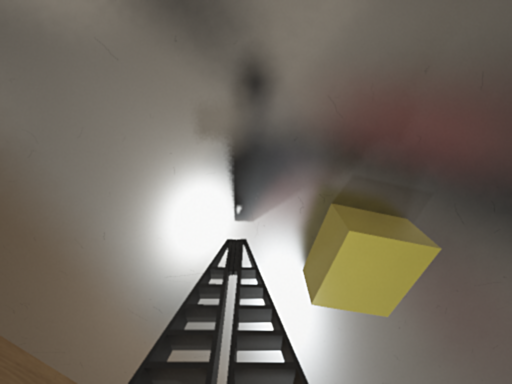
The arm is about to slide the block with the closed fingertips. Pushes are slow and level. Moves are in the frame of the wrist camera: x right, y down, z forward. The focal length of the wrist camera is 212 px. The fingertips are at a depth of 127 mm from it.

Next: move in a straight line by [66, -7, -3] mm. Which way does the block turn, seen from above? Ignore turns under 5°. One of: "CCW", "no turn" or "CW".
CW

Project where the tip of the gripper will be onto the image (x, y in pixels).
[348, 230]

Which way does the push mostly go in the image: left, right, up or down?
right

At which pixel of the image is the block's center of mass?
[360, 261]
